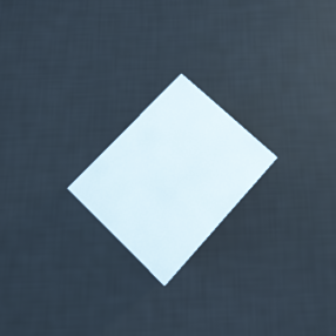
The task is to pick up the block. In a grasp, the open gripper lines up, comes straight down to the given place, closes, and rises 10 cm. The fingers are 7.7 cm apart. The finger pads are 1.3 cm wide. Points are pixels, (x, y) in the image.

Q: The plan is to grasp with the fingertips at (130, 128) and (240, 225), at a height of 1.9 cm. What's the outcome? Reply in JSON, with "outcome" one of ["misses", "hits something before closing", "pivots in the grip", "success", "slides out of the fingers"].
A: {"outcome": "success"}
